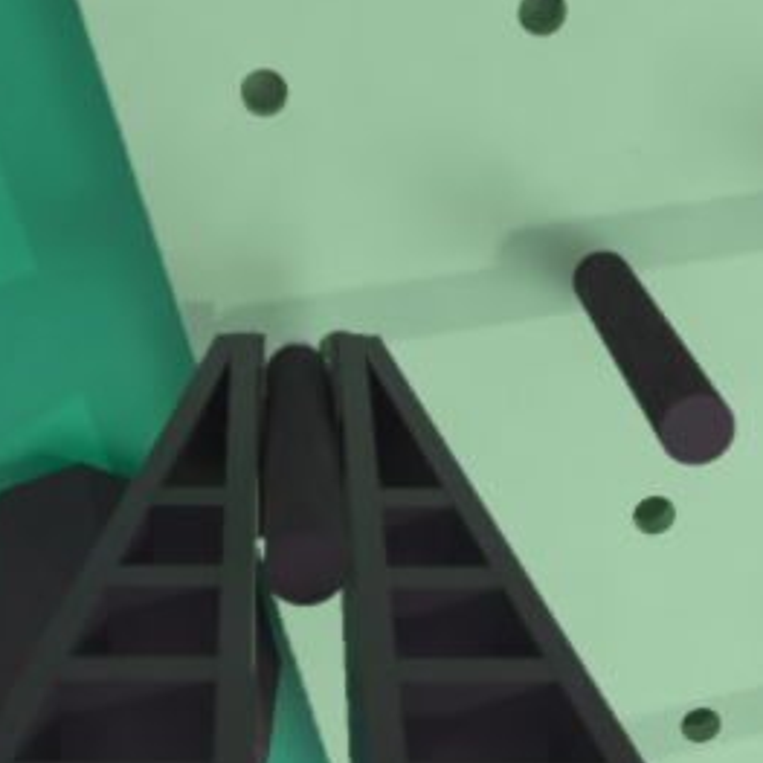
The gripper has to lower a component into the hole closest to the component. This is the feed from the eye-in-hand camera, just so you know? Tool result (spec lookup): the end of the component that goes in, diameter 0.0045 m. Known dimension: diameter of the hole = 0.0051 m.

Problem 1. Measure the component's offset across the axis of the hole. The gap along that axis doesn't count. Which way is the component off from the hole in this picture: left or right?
left

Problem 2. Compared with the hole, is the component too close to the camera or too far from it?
Too close
